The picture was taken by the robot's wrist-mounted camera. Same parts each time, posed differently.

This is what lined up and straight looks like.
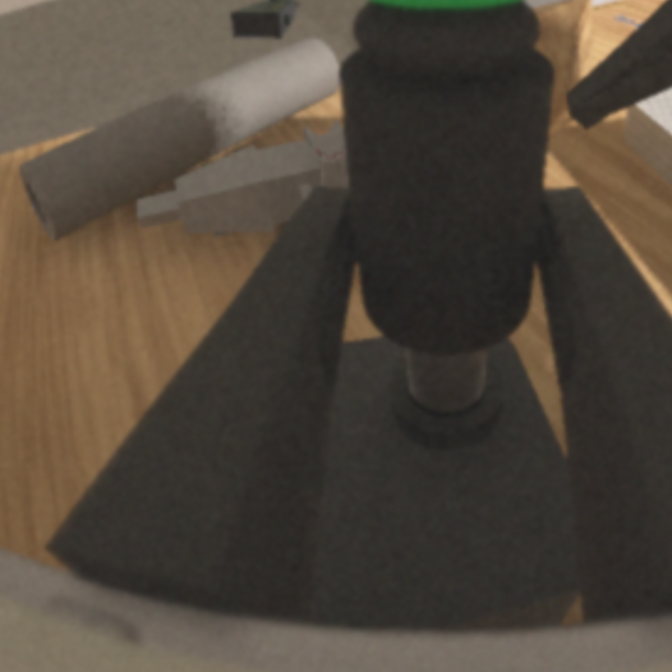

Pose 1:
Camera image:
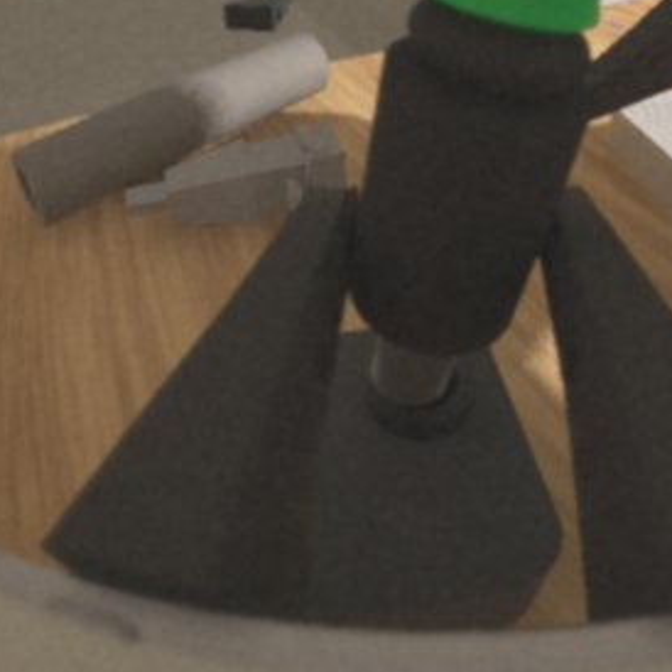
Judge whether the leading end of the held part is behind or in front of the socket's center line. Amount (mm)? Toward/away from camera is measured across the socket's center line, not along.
2.0 mm in front
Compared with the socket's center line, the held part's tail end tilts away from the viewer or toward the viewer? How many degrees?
2 deg toward
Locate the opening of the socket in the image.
[420, 379]
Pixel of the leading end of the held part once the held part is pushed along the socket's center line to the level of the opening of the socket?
[409, 389]

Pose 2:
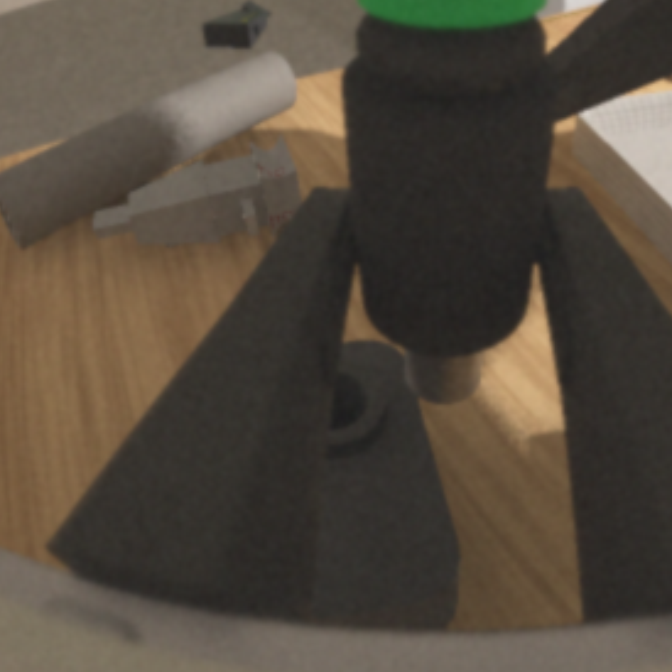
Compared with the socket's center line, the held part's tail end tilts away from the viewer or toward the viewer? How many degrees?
4 deg toward
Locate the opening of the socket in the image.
[331, 400]
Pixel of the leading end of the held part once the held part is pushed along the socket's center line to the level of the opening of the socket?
[443, 401]

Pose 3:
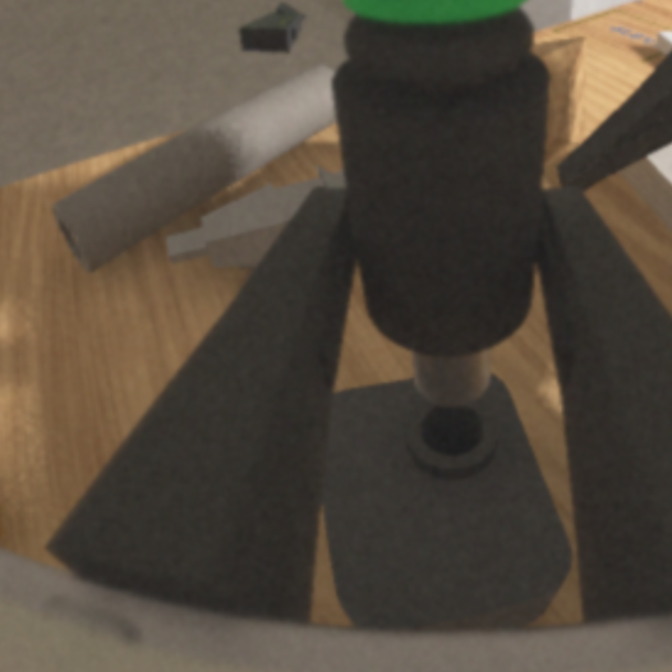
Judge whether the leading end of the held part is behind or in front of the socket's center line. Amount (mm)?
5.1 mm in front
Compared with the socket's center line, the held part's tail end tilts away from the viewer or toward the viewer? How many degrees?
0 deg
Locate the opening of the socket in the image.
[452, 428]
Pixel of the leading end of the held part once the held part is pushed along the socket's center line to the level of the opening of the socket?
[451, 450]
